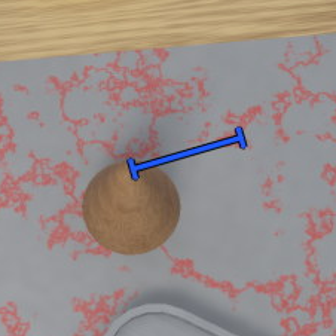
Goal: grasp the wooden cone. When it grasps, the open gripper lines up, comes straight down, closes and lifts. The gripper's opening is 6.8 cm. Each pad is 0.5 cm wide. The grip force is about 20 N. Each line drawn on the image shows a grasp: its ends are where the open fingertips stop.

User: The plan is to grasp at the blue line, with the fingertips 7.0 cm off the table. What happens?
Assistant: A finger hits the wooden cone on the way in.
